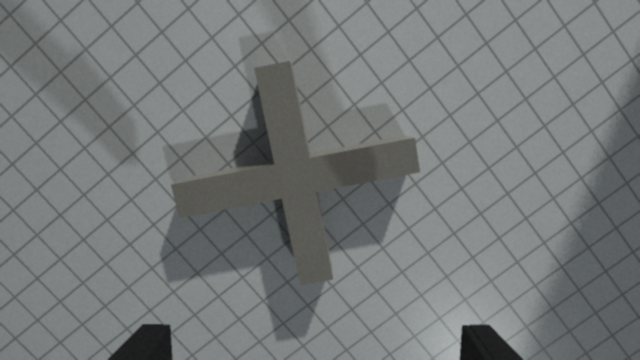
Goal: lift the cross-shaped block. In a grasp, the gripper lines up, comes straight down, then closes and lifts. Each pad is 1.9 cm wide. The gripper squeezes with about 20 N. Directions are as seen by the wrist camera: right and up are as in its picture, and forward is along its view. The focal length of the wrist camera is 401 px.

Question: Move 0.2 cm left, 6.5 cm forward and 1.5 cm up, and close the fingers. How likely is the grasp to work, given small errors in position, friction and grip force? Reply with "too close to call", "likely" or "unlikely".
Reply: likely

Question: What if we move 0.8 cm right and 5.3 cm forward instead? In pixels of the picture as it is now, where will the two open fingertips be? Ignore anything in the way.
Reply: [236, 299] and [433, 299]

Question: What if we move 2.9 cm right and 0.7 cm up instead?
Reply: [270, 330] and [556, 330]
